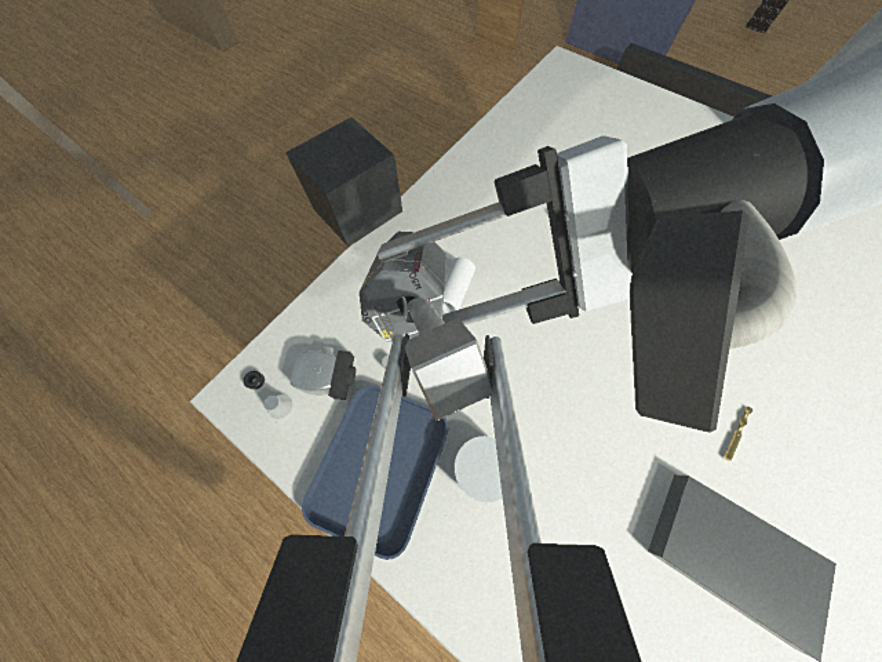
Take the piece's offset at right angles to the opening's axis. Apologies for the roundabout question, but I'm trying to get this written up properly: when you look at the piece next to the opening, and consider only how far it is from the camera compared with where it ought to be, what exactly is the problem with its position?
It's too close to the camera
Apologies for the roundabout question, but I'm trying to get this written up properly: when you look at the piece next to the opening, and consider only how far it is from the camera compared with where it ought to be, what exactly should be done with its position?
Move it farther from the camera
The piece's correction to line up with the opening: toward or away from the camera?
Away
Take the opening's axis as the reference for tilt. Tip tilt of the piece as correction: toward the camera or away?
As correction, the tip should be tilted 17° toward the camera.
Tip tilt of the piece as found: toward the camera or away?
As found, the tip is tilted 17° away from the camera.
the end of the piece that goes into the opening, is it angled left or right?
left
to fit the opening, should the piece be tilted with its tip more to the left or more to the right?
right
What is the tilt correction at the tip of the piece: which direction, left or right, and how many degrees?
Right, 12°
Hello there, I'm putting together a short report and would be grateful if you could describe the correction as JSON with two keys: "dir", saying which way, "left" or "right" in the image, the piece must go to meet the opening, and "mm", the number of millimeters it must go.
{"dir": "left", "mm": 5}
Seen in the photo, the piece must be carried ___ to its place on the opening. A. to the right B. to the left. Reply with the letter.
B
